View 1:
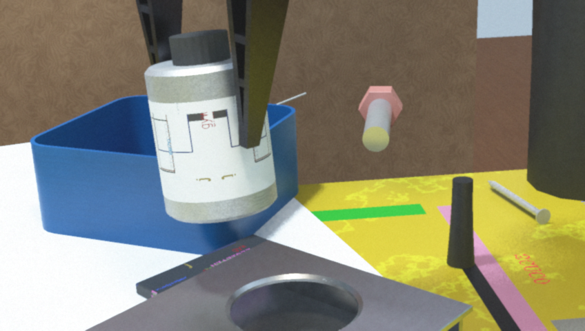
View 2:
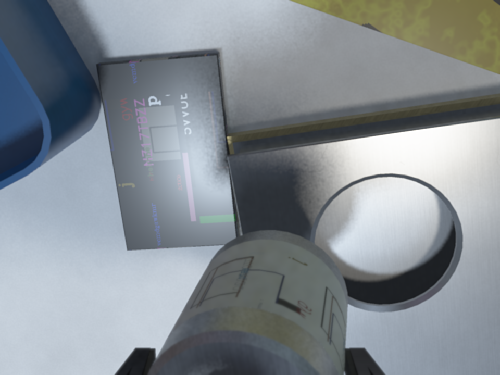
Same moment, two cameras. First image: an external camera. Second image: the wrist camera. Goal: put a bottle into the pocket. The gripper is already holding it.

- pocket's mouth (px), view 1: [294, 304]
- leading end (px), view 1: [222, 206]
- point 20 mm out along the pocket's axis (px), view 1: [292, 262]
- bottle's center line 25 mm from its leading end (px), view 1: [215, 153]
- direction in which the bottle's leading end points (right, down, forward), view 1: [0.11, 0.96, 0.25]
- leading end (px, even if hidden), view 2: [274, 295]
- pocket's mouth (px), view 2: [385, 245]
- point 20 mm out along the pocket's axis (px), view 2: [393, 267]
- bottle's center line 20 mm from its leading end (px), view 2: [265, 325]
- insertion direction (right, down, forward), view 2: [0.07, -0.31, 0.95]
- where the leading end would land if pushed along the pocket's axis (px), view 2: [277, 253]
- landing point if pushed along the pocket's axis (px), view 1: [227, 276]
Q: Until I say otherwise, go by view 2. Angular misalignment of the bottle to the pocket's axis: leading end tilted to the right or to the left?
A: right
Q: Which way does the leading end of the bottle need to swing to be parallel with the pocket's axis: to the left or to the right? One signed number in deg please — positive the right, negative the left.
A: -6
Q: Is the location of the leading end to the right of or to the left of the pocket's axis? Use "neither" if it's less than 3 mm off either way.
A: left
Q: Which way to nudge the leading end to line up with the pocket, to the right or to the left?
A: right
